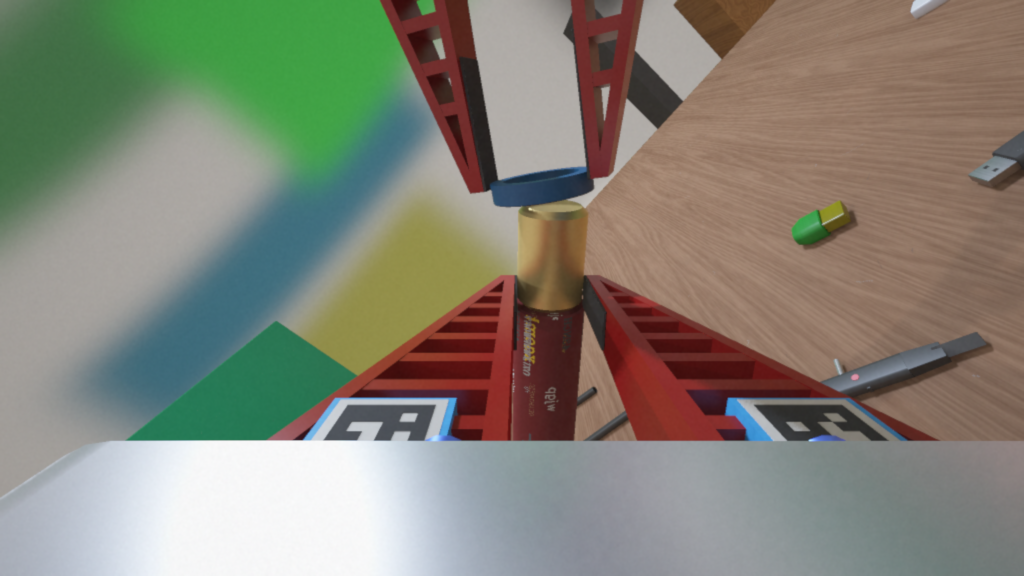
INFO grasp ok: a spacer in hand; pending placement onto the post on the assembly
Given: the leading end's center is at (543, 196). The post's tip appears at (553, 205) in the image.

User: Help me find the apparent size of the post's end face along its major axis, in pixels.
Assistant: 58

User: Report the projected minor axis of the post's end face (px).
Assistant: 13

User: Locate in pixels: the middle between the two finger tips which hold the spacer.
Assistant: (540, 183)

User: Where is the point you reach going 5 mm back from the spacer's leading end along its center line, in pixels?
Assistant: (541, 179)

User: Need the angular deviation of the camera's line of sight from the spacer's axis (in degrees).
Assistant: 82

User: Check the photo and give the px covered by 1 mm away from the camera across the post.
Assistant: 0.7

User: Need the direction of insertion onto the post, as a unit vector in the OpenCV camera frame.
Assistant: [-0.01, 0.91, 0.41]

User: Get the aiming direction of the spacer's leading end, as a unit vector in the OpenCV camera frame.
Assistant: [0.16, 0.93, 0.33]

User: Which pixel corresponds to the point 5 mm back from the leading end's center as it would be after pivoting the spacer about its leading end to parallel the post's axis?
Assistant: (544, 178)

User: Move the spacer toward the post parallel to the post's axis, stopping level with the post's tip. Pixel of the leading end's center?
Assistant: (543, 207)

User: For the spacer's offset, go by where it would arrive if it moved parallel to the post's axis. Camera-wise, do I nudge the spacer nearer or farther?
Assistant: farther

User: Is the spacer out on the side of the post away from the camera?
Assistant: No

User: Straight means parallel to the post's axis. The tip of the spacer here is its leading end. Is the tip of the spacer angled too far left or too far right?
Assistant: Too far right

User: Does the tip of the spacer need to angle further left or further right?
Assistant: Further left

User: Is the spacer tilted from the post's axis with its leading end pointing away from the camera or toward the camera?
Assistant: toward
